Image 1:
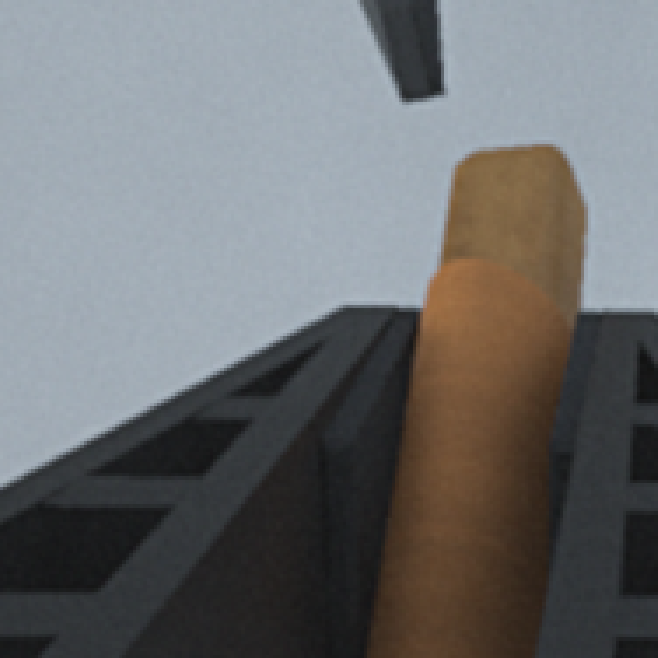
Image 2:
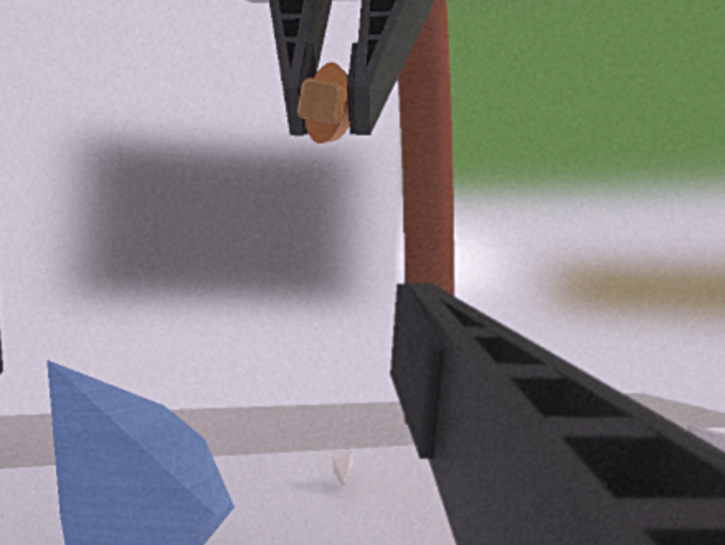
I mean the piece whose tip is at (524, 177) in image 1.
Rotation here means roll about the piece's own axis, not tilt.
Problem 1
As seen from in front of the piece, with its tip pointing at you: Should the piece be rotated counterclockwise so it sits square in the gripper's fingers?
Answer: yes
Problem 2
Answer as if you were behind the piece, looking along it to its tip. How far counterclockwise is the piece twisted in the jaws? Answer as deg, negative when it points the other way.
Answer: +11
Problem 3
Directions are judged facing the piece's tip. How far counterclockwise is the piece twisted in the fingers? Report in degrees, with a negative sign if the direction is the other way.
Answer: -11
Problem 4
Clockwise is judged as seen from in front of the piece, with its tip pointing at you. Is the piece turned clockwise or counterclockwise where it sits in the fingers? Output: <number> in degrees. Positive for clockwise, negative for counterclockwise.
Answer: +11
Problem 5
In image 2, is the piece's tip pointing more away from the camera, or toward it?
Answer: toward
